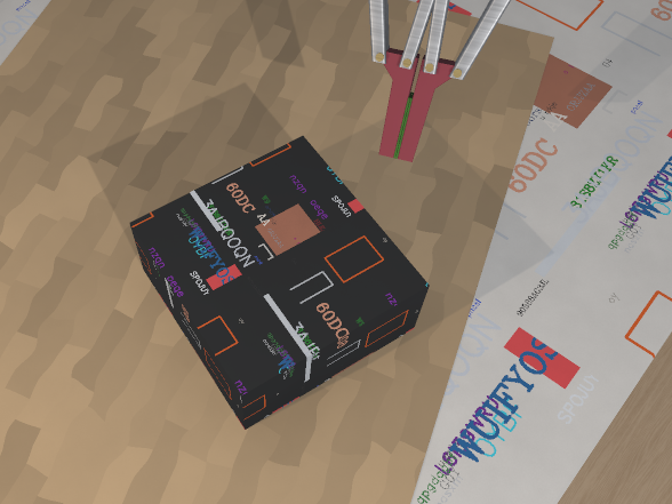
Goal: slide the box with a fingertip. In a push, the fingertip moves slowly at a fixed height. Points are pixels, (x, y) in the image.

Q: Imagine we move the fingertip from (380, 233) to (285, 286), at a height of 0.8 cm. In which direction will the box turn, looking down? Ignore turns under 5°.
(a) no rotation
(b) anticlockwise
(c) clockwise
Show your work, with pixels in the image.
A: In the image, it goes mostly left.
The center of mass is at (275, 276). Projected to the push's height, it's at (275, 292).
The push's line passes through the center of mass.
Pushing left, through the center of mass, slides it with almost no turn.
Answer: a
